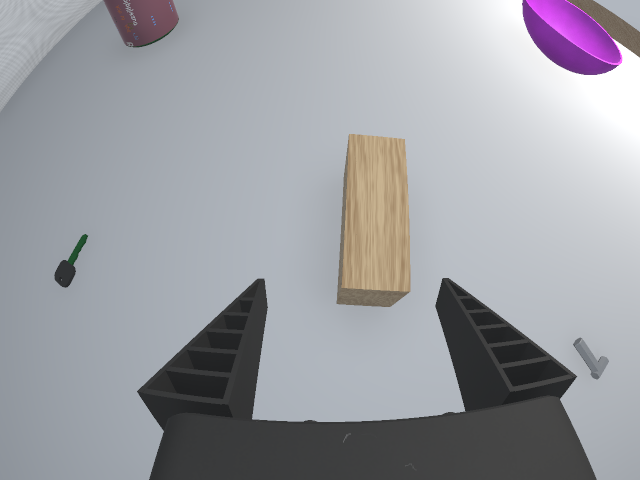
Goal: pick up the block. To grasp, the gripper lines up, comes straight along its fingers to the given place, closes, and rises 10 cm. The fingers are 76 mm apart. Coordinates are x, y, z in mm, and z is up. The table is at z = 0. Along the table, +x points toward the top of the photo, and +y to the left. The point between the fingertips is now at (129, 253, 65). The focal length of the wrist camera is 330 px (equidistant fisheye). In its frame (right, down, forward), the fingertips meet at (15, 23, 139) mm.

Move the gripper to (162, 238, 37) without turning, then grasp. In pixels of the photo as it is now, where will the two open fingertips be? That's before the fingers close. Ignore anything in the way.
(306, 242) and (442, 243)

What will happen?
It's held firmly, and lifts cleanly.
